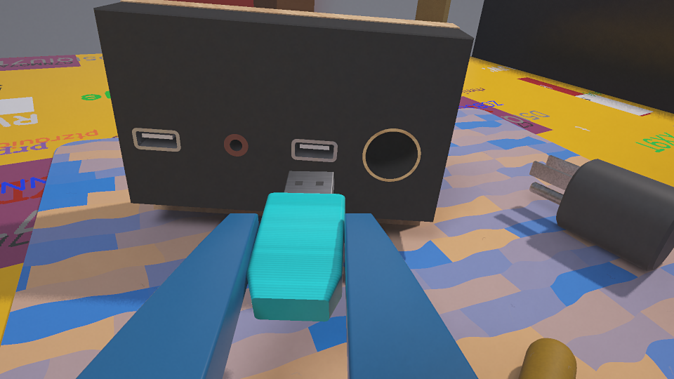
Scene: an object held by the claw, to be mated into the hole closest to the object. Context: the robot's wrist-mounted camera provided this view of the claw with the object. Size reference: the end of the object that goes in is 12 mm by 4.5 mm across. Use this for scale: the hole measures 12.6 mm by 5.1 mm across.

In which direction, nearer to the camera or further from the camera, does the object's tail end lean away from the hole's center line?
further
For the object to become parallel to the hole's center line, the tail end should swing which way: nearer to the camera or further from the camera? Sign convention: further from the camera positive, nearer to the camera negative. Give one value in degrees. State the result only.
-7.0
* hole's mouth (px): (314, 150)
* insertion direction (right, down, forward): [0.00, -0.49, 0.87]
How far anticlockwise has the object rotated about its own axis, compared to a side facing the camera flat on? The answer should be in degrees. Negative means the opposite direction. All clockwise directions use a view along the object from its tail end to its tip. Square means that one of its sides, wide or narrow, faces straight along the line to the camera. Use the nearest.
+9.5
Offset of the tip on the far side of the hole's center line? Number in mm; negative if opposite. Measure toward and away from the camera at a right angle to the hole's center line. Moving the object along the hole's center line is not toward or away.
-3.5
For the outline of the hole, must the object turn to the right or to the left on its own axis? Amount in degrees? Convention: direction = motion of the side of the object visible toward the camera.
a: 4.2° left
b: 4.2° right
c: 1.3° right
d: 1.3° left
b
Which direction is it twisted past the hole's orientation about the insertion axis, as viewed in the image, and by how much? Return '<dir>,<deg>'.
counterclockwise,4.2
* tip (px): (311, 177)
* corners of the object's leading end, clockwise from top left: (288, 170), (334, 171), (334, 185), (289, 184)
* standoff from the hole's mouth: 25.6 mm
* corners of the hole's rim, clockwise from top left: (295, 142), (334, 144), (333, 159), (294, 156)
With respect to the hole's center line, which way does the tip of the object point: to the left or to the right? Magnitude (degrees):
1.4° right
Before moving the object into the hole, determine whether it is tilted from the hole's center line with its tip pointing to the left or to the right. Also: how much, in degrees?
1.4° right
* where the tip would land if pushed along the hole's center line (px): (315, 140)
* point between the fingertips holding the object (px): (301, 225)
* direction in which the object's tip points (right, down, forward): [0.04, -0.59, 0.81]
